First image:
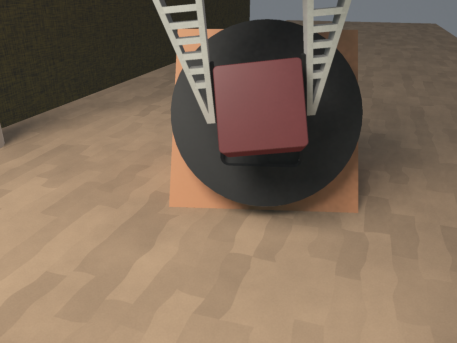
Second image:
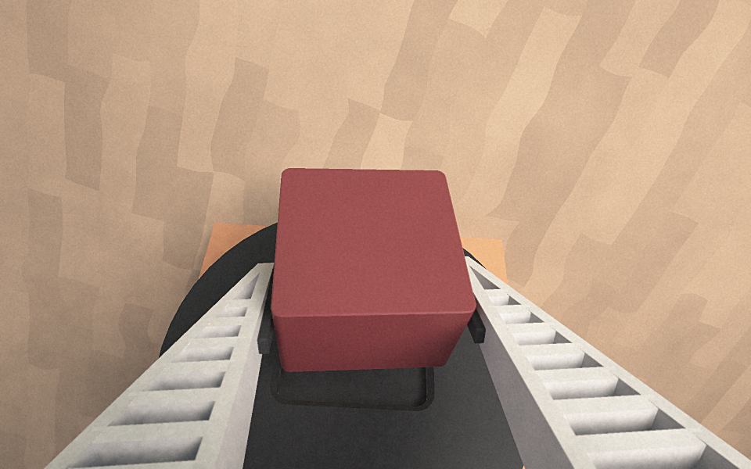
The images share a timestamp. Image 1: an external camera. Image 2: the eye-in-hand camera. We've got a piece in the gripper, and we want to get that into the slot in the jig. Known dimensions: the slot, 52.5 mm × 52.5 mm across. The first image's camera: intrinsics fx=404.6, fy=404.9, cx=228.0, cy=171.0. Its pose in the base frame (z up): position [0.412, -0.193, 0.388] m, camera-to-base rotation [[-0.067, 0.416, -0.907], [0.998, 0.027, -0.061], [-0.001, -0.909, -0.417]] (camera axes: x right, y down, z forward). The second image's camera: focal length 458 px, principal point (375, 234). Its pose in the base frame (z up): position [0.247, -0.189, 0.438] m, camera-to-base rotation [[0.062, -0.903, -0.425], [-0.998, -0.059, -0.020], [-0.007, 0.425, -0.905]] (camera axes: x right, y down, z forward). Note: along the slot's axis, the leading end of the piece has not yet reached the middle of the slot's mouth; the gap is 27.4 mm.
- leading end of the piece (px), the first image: (261, 115)
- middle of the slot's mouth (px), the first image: (262, 125)
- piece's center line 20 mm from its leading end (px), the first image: (260, 109)
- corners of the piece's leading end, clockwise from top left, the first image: (219, 81), (297, 73), (303, 151), (225, 157)
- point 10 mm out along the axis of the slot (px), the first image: (262, 122)
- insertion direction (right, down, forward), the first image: [0.06, 0.11, 0.99]
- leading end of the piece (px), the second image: (361, 296)
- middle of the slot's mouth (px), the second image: (356, 328)
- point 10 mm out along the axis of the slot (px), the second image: (357, 317)
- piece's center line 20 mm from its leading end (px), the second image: (366, 260)
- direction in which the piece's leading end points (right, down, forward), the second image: [-0.09, 0.62, 0.78]
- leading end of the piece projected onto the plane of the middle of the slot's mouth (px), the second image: (359, 329)
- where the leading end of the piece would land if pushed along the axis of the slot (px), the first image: (260, 125)

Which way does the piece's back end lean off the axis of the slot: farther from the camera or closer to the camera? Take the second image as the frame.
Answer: farther

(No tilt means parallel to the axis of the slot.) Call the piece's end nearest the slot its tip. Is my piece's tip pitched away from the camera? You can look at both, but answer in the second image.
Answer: No.

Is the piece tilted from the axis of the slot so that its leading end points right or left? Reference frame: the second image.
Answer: left

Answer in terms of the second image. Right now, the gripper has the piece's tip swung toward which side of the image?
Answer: Left

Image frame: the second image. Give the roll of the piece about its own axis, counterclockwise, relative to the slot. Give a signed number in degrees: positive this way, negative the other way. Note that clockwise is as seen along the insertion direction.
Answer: 6

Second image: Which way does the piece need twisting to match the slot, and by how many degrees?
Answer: Clockwise, 6°

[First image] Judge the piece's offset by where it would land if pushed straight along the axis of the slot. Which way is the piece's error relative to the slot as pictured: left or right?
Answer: Left
